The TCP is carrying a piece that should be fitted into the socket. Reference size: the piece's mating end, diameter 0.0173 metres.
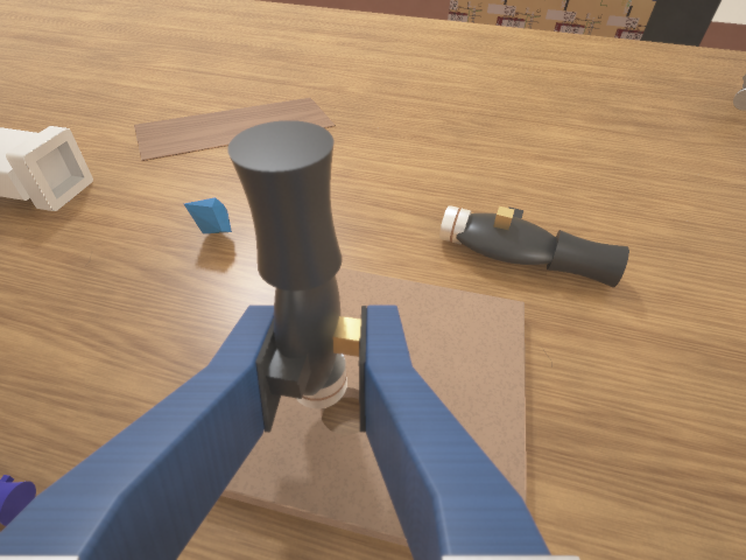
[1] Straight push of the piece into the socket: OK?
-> Not yet. Tilt the piece's upper end 2 deg to the right, pivoting on its tip. Move the piece 8.1 mm to the right and 2.5 mm toward the viewer. Then push it straight in.
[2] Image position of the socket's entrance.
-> (346, 410)
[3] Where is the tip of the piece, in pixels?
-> (320, 385)
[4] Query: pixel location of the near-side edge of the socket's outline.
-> (348, 434)
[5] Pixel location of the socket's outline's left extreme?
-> (320, 412)
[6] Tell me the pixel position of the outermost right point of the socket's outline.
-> (372, 408)
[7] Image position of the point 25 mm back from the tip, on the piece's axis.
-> (312, 336)
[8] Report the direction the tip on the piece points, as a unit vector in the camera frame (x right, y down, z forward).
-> [0.01, 0.71, 0.70]
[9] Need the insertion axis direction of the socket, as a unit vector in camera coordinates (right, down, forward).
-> [-0.03, 0.71, 0.70]
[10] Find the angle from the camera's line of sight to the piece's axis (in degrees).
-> 33
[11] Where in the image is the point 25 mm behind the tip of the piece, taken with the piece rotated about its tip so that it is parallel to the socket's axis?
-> (315, 336)
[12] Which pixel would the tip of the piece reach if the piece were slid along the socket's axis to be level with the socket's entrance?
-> (321, 405)
